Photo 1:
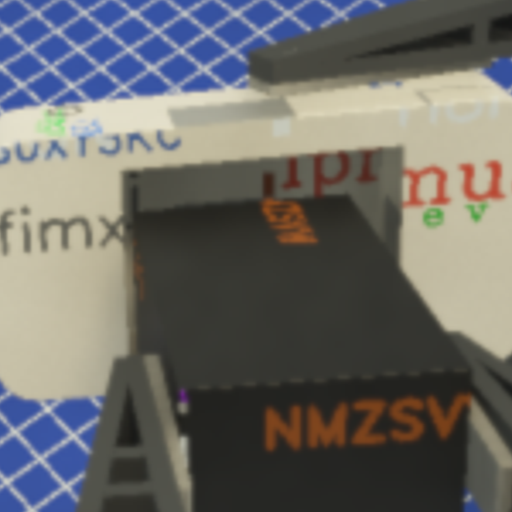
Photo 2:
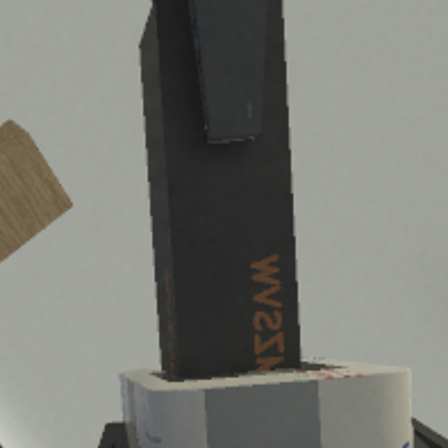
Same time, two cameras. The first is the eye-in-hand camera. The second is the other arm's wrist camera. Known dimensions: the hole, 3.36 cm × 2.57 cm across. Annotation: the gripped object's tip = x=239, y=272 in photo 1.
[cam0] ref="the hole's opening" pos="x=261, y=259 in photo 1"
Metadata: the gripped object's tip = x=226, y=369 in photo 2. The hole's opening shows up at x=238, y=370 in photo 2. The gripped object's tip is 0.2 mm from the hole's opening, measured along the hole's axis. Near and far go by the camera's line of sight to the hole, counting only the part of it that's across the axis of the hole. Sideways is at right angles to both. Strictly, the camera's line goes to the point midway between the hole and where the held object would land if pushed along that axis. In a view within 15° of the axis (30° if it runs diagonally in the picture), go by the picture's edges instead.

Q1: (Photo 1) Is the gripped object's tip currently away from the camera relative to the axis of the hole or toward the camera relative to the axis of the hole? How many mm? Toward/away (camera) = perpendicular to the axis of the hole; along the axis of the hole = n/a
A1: 0.4 mm away
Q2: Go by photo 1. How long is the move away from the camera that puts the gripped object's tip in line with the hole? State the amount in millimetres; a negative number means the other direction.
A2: -0.4
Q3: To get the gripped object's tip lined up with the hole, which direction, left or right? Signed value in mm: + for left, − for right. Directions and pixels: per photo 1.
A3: -3.1
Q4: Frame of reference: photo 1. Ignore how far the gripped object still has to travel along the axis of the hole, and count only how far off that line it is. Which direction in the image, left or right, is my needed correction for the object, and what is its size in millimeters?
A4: Right, 3.1 mm
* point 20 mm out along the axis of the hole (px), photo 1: x=289, y=317
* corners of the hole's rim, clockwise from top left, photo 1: x=120, y=170, x=404, y=145, x=397, y=345, x=128, y=365
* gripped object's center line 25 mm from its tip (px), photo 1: x=271, y=348
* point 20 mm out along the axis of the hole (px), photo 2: x=230, y=242
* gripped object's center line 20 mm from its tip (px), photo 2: x=218, y=243
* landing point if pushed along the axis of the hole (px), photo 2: x=226, y=370
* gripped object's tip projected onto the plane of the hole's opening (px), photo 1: x=239, y=272
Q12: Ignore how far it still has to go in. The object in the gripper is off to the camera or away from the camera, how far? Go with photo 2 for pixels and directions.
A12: Away from the camera, 2.4 mm.
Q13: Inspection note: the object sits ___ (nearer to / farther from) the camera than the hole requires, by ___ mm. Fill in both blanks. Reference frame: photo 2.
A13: Farther from, 2.4 mm
